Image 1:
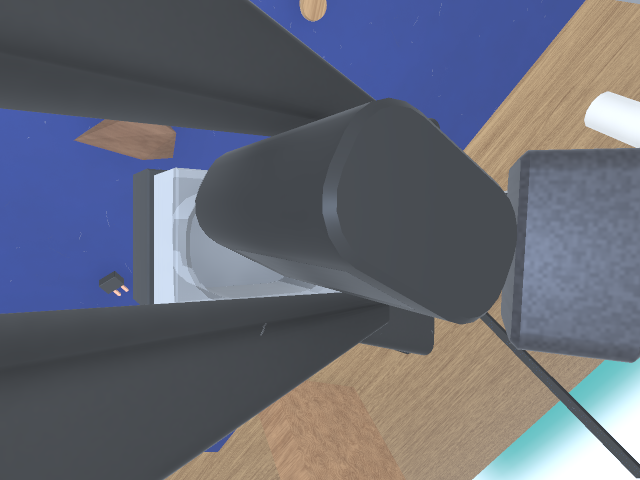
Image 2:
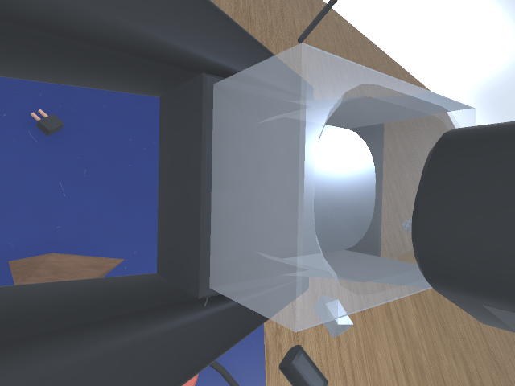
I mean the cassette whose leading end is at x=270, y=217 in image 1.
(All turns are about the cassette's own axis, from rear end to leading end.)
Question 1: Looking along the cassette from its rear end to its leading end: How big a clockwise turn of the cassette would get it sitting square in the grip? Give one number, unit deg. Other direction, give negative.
-26
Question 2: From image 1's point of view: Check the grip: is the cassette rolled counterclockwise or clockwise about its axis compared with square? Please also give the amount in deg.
clockwise, 26°
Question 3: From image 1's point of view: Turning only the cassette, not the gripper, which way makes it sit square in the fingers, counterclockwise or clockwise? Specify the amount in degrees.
counterclockwise, 26°
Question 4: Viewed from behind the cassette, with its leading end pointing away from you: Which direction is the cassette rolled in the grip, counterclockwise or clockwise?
clockwise
